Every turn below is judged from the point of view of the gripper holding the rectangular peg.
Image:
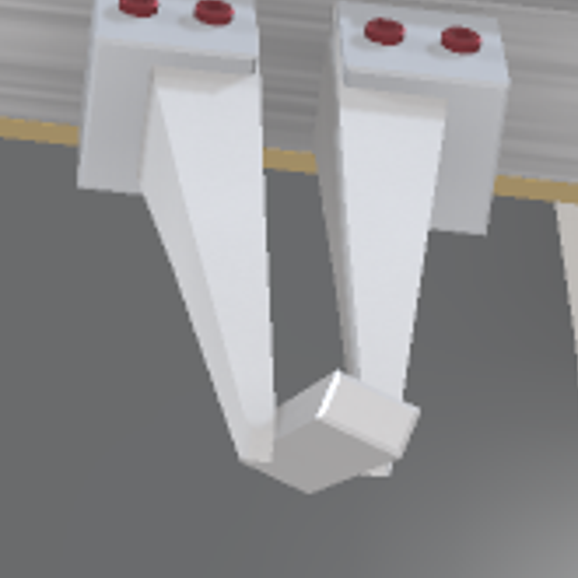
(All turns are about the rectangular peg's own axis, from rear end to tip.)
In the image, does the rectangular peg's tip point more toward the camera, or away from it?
Toward

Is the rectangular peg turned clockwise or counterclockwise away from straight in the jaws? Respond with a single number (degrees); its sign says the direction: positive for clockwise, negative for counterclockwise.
-19
